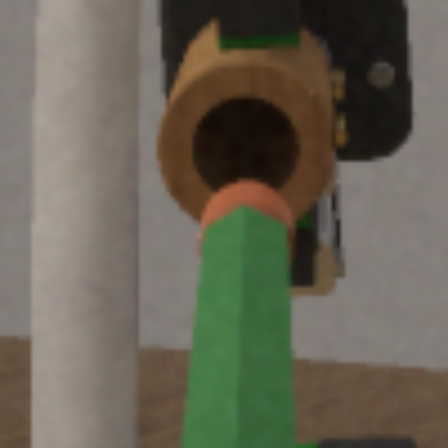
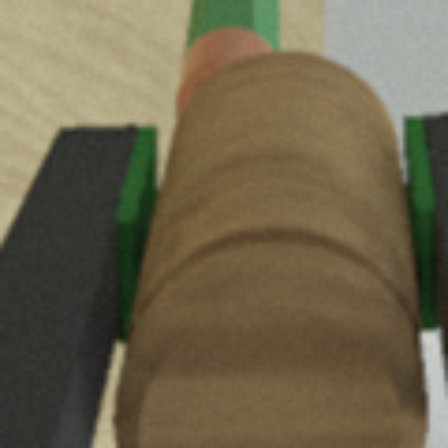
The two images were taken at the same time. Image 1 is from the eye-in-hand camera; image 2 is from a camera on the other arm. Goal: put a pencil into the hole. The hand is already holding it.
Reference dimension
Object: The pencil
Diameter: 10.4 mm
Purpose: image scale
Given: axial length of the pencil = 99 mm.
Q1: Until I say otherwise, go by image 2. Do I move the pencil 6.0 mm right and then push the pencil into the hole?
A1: Yes. It's already straight, so go ahead.
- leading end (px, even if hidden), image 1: (247, 223)
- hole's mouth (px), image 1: (245, 149)
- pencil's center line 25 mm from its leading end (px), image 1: (245, 296)
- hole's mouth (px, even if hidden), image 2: (284, 163)
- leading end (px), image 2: (226, 112)
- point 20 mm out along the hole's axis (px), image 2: (289, 79)
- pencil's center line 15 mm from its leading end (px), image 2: (231, 53)
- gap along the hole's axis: 11.4 mm
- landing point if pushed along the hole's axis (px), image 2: (219, 163)
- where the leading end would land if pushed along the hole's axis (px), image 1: (250, 198)
